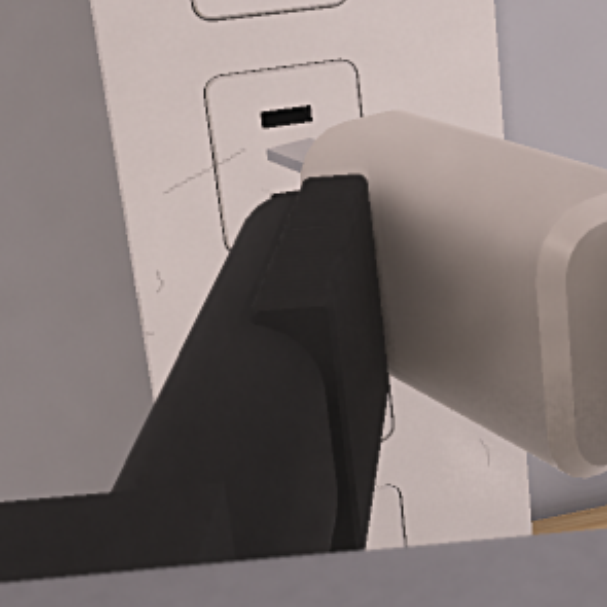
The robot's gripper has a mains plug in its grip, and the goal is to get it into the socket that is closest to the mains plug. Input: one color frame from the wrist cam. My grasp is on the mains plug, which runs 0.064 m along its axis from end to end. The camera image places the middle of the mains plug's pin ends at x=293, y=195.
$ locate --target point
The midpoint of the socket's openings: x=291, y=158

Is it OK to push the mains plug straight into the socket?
No. Tilt the mains plug's tail end 19° to the left, pivoting on its tip. Shift the mains plug 3.9 mm to the right and 2.4 mm toward the bottom of the picture. Then guide it straight in.
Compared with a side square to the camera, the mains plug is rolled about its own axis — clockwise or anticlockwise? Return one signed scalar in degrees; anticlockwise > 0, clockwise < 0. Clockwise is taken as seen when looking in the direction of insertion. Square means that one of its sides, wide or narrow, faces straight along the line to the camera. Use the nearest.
35
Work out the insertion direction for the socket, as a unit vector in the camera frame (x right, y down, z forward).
[-0.38, -0.25, 0.89]
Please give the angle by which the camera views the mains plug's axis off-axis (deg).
32
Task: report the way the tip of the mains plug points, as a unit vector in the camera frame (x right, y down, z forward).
[-0.66, -0.18, 0.73]
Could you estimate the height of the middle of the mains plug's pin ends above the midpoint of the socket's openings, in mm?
25.5
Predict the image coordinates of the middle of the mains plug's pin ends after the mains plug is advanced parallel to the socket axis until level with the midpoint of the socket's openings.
x=263, y=145
